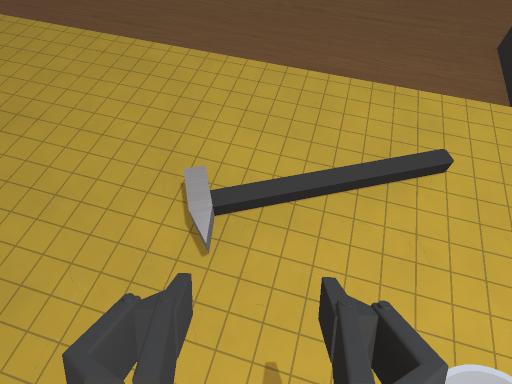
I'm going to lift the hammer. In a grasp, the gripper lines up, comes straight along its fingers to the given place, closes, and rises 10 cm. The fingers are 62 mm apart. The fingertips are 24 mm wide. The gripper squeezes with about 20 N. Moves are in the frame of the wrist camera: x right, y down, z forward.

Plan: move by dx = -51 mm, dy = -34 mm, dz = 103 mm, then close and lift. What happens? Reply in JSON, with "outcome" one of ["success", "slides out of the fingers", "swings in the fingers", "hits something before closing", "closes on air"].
{"outcome": "slides out of the fingers"}

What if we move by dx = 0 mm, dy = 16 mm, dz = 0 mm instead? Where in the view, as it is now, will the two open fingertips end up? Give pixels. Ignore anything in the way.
(192, 328) and (319, 332)

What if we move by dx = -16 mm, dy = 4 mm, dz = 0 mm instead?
(158, 302) and (286, 306)

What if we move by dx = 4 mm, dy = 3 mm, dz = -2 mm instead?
(200, 303) and (330, 307)

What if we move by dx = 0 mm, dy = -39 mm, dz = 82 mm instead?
(213, 206) and (297, 208)

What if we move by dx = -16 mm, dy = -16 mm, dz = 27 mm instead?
(174, 252) and (282, 255)

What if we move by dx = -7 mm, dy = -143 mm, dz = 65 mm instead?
(200, 56) and (291, 58)

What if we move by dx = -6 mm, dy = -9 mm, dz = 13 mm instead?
(186, 270) and (304, 273)

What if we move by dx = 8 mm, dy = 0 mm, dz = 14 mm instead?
(212, 286) and (329, 289)
